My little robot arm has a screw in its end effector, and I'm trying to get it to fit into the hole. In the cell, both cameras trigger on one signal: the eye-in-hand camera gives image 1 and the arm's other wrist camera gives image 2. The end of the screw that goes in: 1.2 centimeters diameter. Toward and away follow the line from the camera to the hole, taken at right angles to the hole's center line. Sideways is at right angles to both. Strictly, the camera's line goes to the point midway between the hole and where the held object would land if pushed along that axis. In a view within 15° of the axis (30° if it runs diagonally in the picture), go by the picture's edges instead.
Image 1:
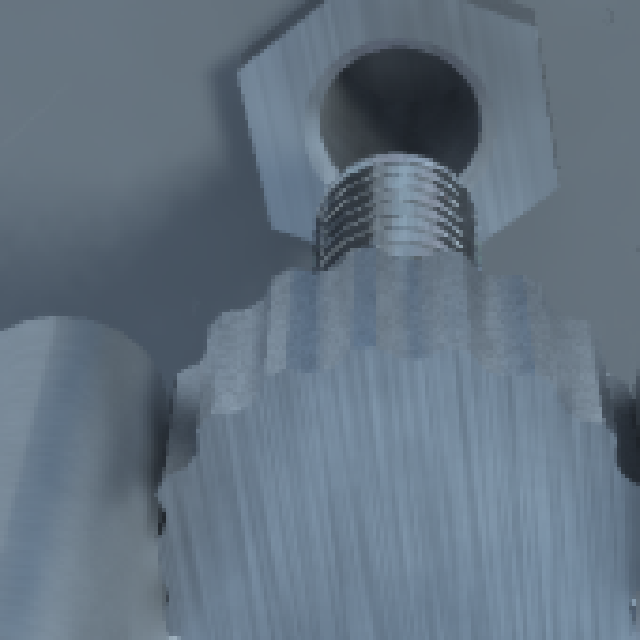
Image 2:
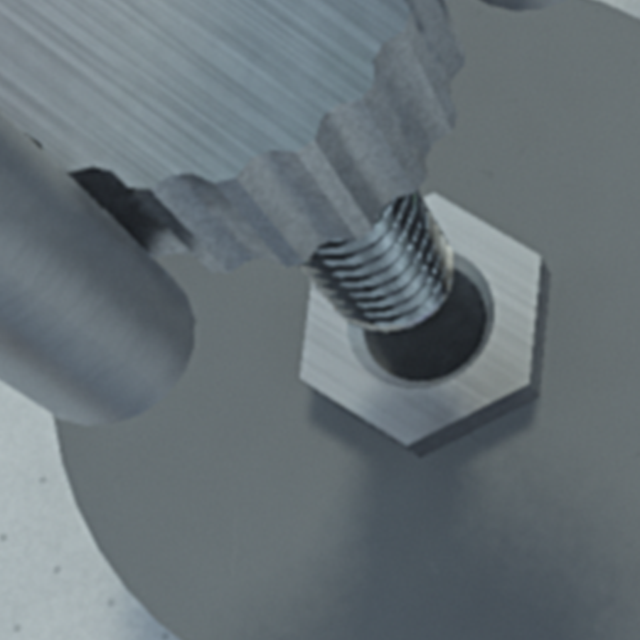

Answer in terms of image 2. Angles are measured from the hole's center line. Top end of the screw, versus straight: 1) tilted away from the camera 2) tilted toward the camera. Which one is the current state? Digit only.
2
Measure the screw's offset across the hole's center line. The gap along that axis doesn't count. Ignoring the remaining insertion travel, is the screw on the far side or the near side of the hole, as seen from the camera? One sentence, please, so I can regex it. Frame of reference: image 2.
It is on the near side.
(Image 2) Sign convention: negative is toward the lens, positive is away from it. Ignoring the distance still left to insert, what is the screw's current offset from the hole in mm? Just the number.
-2.0
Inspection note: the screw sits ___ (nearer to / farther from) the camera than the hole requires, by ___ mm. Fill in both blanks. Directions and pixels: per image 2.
Nearer to, 2.0 mm
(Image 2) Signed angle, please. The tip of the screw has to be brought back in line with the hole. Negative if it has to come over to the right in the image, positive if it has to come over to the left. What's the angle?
-2.8°
